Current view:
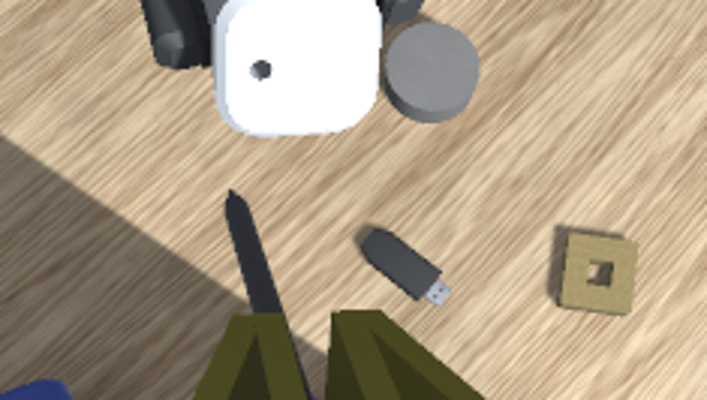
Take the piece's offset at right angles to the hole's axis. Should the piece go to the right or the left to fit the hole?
It should go to the right.
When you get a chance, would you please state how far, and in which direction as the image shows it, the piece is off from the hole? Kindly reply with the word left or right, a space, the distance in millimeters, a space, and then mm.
left 6 mm
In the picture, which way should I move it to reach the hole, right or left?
right
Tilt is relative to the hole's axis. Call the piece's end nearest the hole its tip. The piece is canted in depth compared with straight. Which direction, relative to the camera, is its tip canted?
Away from the camera
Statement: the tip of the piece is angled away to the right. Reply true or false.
false
